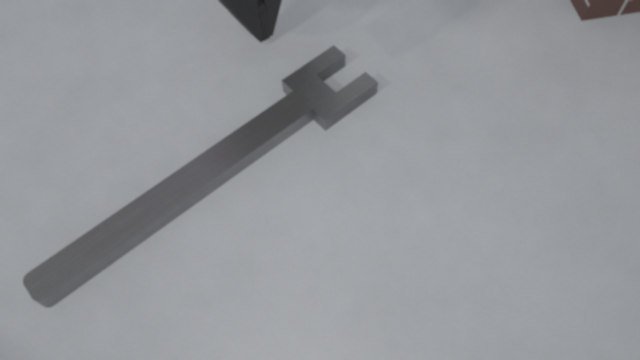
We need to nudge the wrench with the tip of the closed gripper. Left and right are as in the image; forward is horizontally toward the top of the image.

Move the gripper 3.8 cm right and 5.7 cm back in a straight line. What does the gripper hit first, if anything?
The wrench
